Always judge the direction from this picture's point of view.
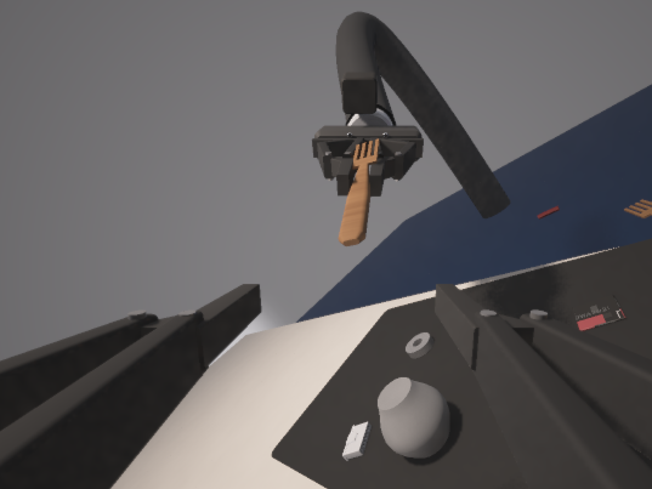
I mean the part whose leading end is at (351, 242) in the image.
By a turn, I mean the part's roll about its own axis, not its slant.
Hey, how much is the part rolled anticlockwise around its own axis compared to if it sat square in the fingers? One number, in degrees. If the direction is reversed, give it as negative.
+16.9
